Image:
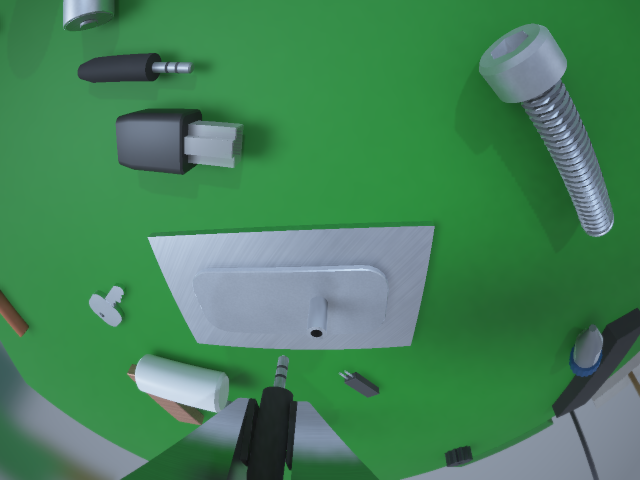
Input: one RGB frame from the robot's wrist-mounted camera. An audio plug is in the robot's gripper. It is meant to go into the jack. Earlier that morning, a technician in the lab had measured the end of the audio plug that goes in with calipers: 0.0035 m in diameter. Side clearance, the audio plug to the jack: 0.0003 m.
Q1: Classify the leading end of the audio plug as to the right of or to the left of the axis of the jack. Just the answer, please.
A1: Left
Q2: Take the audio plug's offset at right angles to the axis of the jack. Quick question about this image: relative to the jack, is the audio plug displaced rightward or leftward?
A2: It's displaced leftward.
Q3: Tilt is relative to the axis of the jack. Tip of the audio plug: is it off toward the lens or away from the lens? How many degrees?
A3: Away from the lens, 2°
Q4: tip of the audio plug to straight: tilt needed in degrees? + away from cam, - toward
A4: -2°
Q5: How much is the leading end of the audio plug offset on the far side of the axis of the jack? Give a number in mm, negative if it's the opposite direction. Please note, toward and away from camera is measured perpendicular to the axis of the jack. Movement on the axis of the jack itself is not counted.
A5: 3.3
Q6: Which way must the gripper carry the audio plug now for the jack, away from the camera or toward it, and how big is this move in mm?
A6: Toward the camera, 3.3 mm.
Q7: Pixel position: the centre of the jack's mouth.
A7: (316, 333)
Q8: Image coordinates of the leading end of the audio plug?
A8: (284, 357)
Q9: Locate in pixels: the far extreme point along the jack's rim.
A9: (315, 337)
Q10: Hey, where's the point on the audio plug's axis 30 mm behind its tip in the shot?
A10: (270, 442)
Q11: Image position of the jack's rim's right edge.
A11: (322, 334)
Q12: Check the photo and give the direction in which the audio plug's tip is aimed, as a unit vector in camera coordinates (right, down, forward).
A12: [0.05, -0.49, 0.87]
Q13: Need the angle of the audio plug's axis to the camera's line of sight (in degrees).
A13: 54°
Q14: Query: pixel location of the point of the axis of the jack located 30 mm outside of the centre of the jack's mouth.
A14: (310, 413)
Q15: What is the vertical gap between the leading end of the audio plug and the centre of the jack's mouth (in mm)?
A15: 9.6 mm
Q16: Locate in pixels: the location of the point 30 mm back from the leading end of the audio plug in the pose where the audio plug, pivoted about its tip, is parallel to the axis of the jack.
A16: (270, 443)
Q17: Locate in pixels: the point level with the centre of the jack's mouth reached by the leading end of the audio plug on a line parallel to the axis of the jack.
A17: (287, 335)
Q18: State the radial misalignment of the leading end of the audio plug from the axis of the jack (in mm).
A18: 10.3 mm
